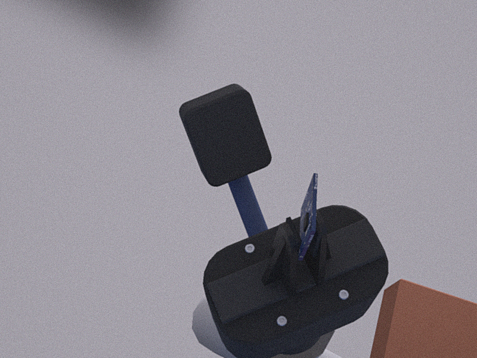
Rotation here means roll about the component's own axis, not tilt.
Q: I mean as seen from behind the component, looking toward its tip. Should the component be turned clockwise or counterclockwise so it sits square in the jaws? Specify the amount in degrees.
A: 27° clockwise

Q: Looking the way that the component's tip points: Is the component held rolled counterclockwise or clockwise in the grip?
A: Counterclockwise

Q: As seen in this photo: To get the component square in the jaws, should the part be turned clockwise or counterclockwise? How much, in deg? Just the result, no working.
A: 27° counterclockwise

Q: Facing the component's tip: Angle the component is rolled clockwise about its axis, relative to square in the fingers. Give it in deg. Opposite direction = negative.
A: 27

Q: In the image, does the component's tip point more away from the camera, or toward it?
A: Toward
